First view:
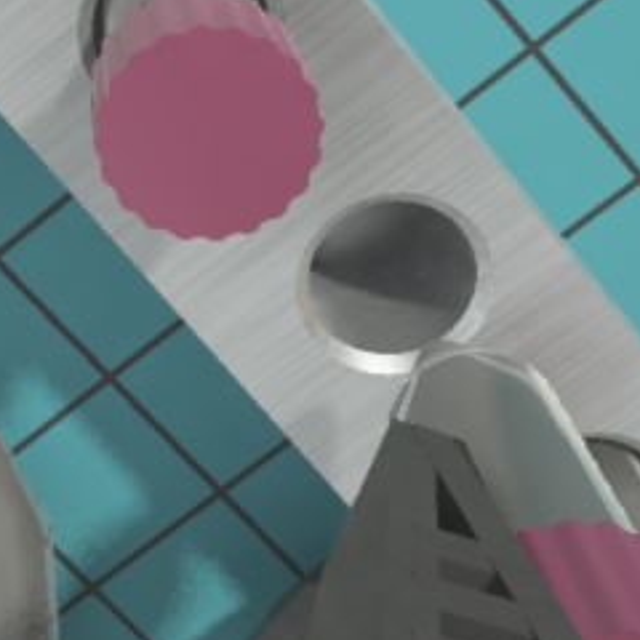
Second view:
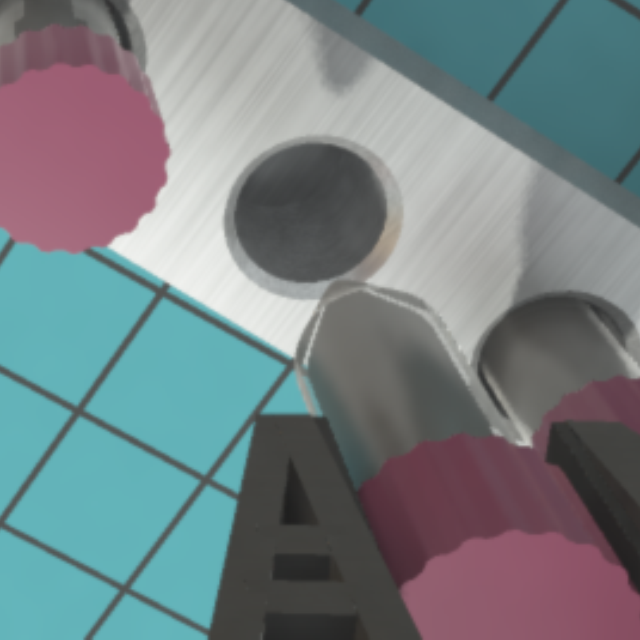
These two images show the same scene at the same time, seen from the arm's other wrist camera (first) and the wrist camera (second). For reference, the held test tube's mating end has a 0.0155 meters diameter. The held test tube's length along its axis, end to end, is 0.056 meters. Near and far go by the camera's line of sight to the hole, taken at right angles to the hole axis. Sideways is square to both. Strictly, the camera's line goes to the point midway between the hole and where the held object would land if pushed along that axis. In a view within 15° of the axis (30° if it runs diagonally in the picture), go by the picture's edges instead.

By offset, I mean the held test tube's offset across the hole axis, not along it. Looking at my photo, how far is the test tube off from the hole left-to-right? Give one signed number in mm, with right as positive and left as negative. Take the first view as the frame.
+1.0 mm
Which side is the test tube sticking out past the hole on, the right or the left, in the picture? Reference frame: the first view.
right
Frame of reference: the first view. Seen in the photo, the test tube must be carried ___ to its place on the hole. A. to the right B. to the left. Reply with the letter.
B
